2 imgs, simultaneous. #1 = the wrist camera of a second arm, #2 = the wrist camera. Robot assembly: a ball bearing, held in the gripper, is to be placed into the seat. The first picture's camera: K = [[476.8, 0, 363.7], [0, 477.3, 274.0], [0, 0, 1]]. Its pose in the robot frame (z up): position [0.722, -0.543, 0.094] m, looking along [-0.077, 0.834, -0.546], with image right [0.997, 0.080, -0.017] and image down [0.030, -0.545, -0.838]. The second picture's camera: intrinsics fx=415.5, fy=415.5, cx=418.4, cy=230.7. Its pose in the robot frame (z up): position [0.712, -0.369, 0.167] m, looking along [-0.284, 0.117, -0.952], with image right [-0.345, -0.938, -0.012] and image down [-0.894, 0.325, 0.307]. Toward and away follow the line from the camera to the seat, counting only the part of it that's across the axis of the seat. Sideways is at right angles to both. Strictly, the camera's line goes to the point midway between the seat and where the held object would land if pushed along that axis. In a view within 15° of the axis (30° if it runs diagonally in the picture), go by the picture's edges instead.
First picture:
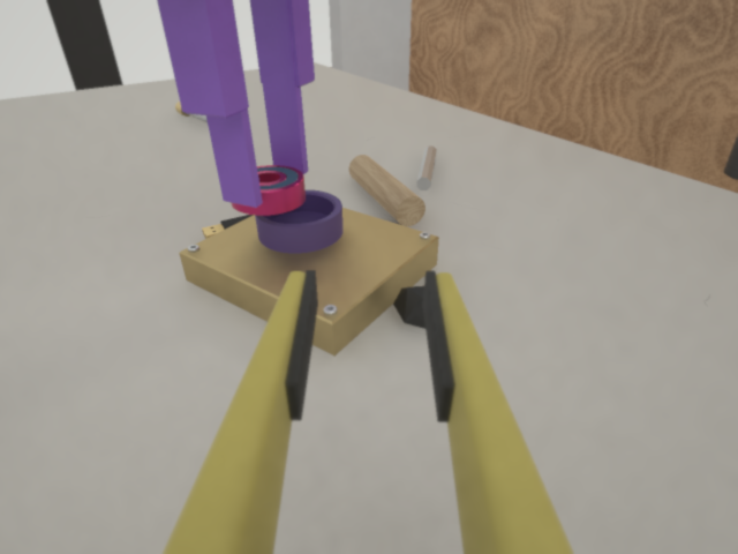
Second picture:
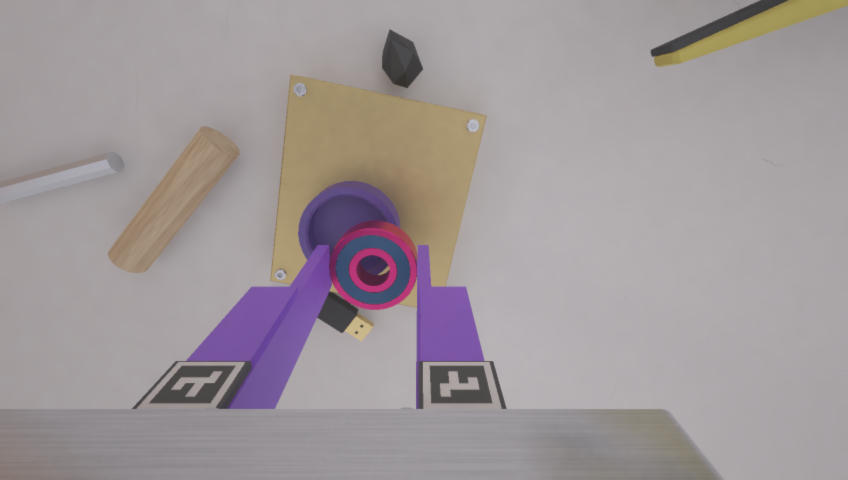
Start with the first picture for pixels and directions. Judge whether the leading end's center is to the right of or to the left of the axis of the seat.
Left
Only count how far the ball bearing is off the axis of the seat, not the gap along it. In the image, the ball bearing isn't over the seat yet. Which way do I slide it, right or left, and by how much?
Right, 14.6 mm
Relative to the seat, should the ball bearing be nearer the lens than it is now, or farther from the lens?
Farther
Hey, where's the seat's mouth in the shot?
(298, 206)
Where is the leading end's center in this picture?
(268, 199)
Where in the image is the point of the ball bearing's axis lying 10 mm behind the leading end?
(266, 180)
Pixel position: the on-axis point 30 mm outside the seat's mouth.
(292, 151)
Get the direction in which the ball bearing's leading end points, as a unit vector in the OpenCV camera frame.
[0.01, 0.85, 0.53]
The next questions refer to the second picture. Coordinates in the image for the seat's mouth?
(348, 236)
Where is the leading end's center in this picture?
(376, 260)
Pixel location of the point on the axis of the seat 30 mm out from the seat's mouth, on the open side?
(335, 261)
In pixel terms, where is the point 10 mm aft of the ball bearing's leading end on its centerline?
(373, 269)
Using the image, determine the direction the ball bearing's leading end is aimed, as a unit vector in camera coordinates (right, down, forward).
[0.03, -0.31, 0.95]
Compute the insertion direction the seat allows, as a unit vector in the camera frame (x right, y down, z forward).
[0.01, -0.31, 0.95]
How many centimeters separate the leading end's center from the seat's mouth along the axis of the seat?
0.84 cm
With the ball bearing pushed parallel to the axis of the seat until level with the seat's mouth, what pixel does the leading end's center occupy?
(378, 253)
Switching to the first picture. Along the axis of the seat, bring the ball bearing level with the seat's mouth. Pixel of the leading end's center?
(270, 214)
